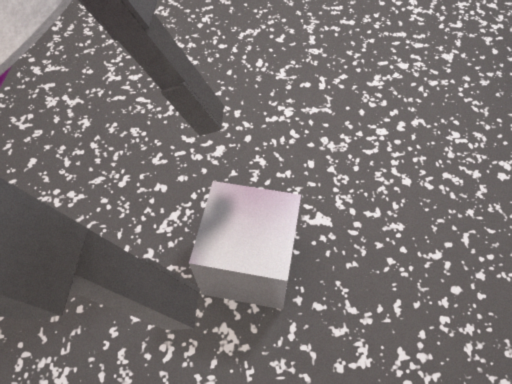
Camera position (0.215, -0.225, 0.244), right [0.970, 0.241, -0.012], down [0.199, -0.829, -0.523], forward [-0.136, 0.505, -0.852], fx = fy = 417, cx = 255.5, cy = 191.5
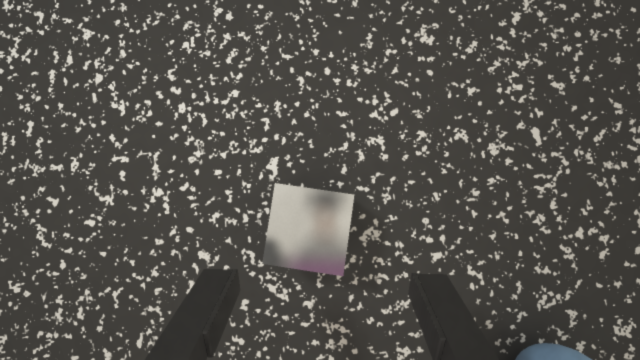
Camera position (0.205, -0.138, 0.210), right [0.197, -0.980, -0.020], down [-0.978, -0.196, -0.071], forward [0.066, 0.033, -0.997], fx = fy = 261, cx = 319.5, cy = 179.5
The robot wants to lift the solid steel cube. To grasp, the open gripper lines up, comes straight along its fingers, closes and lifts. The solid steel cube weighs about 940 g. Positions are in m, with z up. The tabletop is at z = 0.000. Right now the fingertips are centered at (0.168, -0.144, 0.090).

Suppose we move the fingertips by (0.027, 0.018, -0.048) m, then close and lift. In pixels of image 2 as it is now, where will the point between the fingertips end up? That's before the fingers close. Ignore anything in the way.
(305, 210)

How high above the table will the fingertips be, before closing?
0.042 m

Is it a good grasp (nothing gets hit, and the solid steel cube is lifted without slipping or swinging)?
Yes

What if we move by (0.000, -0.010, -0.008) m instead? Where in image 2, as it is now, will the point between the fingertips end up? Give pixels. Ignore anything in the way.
(343, 279)

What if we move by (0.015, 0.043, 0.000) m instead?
(237, 228)

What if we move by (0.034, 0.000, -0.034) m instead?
(335, 204)

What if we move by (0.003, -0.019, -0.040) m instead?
(355, 260)

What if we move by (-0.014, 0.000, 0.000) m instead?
(317, 313)

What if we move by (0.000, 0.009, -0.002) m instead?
(303, 275)
